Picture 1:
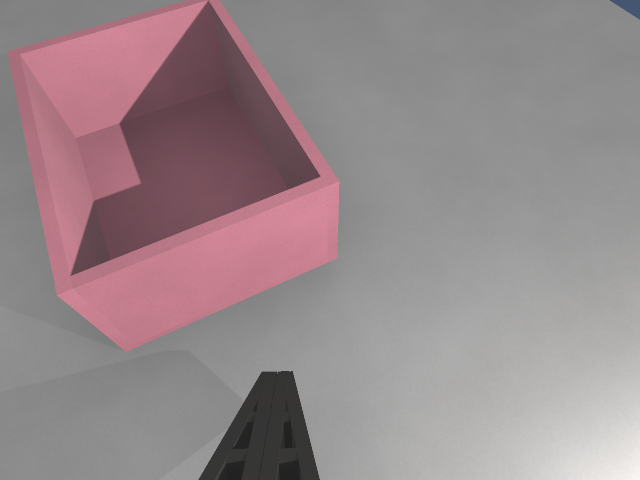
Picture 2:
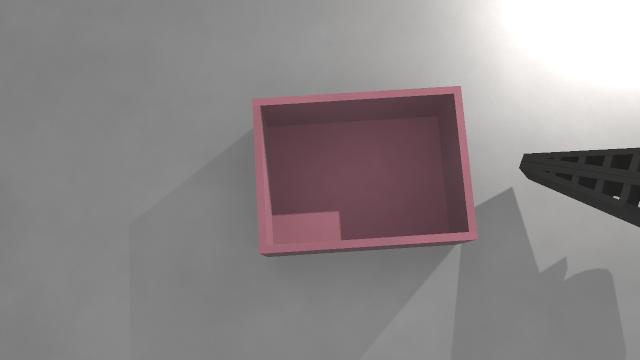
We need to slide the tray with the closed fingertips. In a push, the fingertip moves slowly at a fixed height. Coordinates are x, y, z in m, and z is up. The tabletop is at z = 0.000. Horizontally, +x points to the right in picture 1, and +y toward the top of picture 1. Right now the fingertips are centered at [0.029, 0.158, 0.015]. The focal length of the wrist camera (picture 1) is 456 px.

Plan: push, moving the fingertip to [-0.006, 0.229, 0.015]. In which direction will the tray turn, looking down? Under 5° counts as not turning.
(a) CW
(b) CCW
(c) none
c
